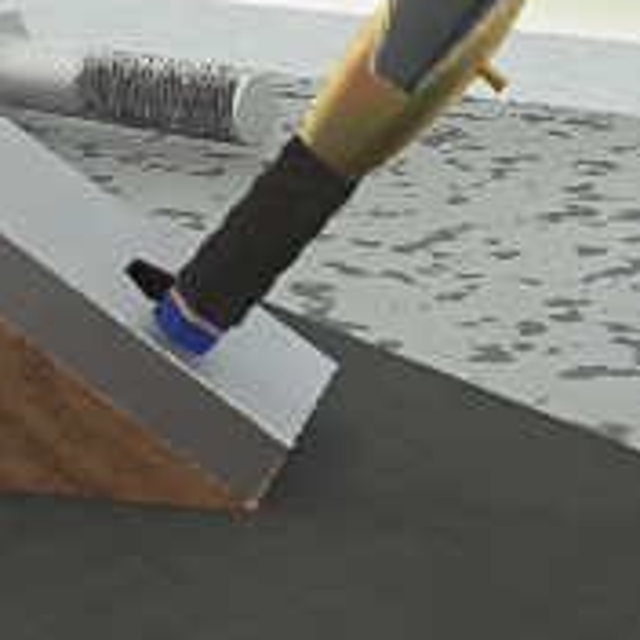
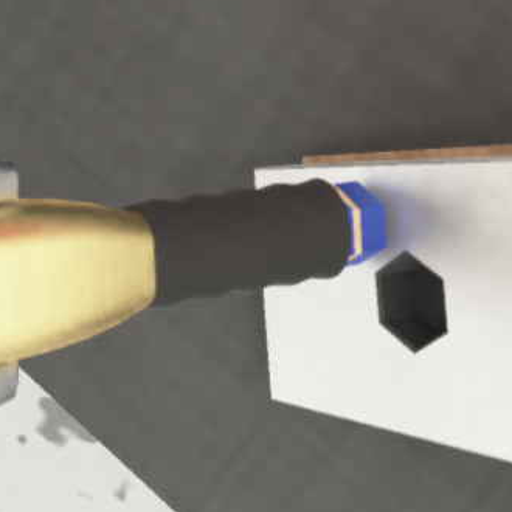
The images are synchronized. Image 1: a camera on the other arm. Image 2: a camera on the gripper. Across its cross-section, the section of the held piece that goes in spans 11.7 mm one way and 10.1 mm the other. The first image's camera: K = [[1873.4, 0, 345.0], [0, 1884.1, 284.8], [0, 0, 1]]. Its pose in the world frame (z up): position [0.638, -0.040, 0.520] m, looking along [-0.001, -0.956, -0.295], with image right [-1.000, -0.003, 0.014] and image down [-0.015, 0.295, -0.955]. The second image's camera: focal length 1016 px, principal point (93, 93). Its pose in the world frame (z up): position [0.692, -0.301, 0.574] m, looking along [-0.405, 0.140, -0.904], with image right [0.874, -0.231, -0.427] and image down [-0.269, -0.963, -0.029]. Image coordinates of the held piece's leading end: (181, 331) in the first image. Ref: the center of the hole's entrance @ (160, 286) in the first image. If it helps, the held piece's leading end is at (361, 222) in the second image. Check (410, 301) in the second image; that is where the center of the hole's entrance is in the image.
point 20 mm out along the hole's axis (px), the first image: (230, 186)
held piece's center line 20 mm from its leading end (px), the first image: (263, 235)
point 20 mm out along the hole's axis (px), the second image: (295, 322)
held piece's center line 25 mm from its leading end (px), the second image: (209, 245)
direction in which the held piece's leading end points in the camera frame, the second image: [0.90, -0.06, 0.44]
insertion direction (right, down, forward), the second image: [0.86, -0.02, 0.51]
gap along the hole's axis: 0.6 mm
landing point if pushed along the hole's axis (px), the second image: (364, 221)
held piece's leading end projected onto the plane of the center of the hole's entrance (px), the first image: (178, 334)
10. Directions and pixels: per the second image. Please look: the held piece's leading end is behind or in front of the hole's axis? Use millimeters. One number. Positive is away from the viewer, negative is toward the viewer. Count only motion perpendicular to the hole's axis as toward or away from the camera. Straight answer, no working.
5.3
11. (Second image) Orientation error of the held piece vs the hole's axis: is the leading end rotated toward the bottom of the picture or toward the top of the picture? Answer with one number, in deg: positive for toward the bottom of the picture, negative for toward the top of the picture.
-1
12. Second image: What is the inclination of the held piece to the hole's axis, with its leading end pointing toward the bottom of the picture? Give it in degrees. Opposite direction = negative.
-1
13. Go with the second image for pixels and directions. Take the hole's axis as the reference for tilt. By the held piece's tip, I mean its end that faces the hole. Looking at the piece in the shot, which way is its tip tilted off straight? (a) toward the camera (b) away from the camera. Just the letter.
a
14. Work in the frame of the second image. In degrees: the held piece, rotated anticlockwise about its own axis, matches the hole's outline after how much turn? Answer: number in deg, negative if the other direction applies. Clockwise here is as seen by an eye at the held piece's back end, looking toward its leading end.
5
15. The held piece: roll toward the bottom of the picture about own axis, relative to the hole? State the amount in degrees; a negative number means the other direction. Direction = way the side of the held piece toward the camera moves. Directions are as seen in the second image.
5
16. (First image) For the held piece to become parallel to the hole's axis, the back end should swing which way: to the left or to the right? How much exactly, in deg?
5° left
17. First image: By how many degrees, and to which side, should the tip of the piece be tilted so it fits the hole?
5° to the right
